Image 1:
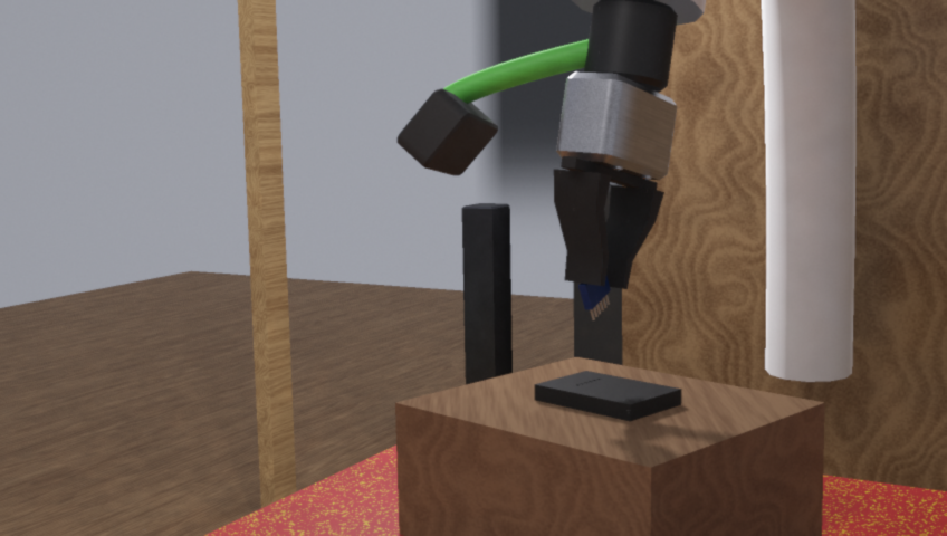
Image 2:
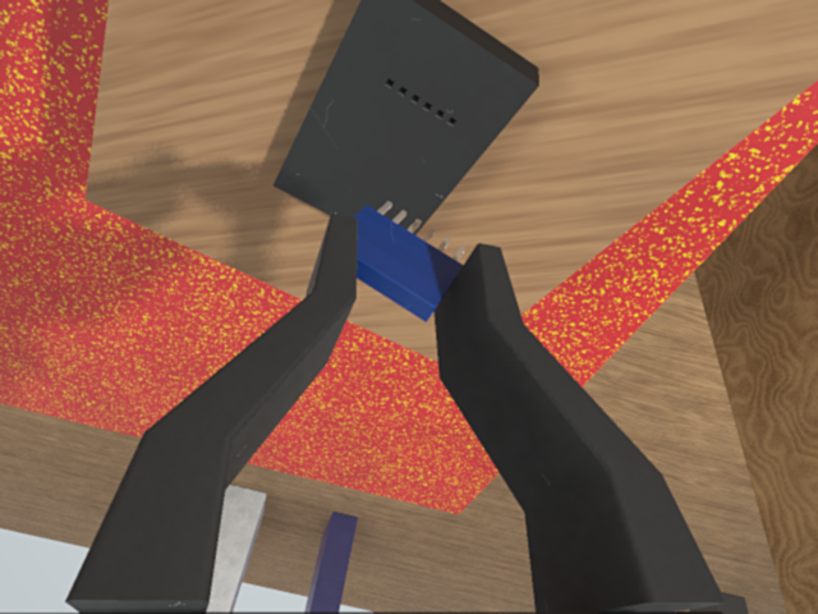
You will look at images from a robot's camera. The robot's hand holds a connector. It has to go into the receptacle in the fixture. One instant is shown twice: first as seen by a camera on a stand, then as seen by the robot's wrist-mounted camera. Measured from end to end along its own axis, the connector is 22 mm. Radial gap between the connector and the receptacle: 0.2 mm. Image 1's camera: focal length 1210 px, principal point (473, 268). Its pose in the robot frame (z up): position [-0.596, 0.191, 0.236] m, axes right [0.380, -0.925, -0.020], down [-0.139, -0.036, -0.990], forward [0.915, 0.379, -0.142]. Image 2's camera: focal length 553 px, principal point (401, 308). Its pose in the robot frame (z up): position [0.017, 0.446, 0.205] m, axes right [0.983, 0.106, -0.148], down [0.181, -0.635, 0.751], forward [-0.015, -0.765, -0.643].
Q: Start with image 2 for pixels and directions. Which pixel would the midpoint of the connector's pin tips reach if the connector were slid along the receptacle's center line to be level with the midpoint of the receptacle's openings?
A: (443, 127)
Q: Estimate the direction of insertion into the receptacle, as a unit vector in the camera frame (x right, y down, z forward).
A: [0.15, -0.75, 0.64]
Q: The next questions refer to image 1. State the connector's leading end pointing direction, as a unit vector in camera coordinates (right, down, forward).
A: [0.28, 0.89, 0.35]
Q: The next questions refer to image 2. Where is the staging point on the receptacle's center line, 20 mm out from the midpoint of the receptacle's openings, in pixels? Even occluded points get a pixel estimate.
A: (410, 150)
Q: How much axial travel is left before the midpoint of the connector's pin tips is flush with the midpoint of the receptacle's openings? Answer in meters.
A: 0.0372 m
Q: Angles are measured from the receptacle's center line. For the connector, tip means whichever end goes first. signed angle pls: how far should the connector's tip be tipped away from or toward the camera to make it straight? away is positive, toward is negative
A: -8.7°
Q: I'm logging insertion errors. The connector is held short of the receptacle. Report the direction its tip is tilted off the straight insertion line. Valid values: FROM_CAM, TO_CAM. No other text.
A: FROM_CAM
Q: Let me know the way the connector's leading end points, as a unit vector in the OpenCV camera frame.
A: [0.42, -0.55, 0.72]
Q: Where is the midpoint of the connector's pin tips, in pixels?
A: (425, 226)
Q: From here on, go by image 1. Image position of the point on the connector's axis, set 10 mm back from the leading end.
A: (596, 295)
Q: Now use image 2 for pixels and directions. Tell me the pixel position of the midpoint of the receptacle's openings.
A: (421, 102)
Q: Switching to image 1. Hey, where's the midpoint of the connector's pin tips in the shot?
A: (601, 312)
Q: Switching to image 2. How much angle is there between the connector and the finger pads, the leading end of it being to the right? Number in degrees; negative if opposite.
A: 31.0
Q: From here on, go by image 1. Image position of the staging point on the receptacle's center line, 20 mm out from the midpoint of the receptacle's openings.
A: (588, 345)
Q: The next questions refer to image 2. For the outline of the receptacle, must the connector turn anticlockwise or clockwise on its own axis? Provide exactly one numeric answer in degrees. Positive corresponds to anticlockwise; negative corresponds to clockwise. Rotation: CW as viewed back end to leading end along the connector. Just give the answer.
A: -10.7
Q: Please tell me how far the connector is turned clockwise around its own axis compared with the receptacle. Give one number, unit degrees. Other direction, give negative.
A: -10.7
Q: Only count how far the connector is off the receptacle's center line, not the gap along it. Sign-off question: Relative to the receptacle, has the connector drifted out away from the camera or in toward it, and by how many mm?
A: Out away from the camera, 5.1 mm
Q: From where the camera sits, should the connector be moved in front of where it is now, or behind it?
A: in front
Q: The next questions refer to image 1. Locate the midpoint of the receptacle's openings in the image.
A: (588, 382)
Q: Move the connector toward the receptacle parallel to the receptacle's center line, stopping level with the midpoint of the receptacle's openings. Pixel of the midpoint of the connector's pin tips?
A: (601, 380)
